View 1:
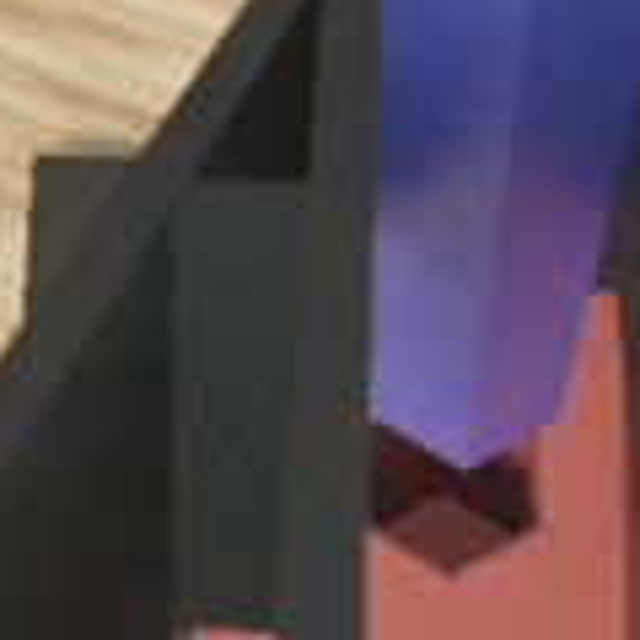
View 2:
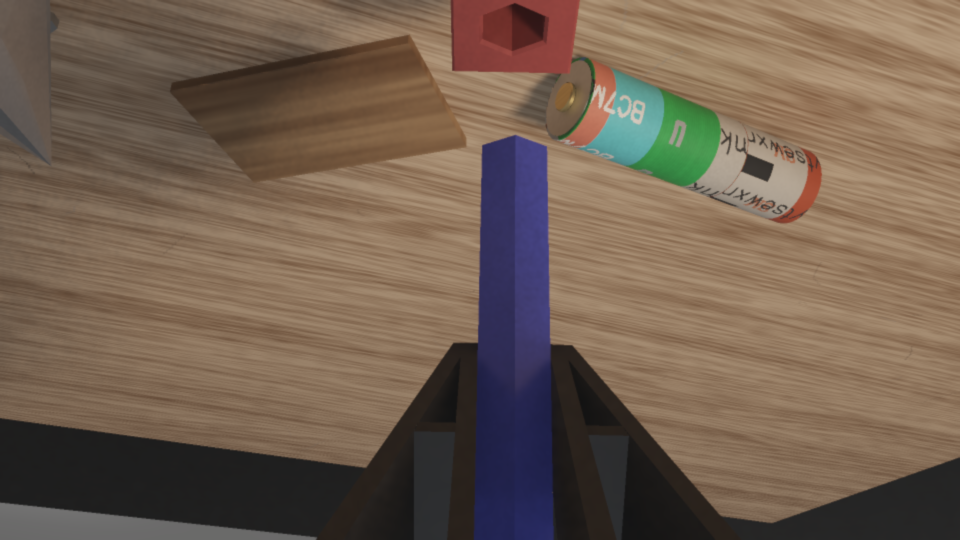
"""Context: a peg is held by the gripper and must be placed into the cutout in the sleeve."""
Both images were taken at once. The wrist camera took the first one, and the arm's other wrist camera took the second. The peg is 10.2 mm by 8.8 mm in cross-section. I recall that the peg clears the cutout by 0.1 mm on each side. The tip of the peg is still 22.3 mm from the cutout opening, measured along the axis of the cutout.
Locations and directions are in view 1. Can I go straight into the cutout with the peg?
Yes. It's lined up and straight, so slide it straight in.
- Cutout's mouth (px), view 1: [454, 471]
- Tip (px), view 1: [466, 361]
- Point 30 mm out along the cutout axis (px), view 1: [473, 318]
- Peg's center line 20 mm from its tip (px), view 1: [481, 236]
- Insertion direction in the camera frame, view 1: [-0.01, 0.44, 0.90]
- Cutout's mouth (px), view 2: [513, 30]
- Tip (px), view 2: [513, 156]
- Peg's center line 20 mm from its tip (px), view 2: [513, 286]
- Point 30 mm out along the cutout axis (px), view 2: [513, 204]
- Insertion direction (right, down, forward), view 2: [0.02, -0.88, 0.47]
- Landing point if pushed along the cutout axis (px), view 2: [513, 30]
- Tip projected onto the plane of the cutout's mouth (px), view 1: [453, 469]
